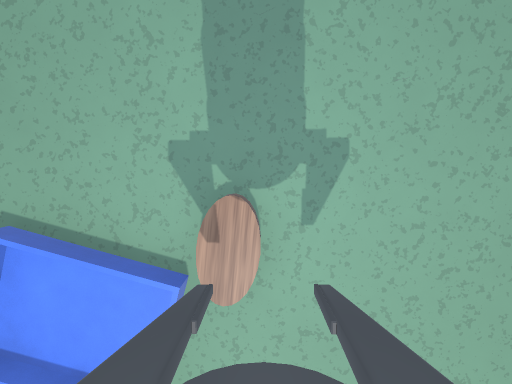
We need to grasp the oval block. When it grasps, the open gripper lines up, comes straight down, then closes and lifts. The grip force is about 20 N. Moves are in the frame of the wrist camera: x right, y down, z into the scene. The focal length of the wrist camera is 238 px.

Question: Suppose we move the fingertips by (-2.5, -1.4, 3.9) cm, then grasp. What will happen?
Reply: It's held firmly, and lifts cleanly.
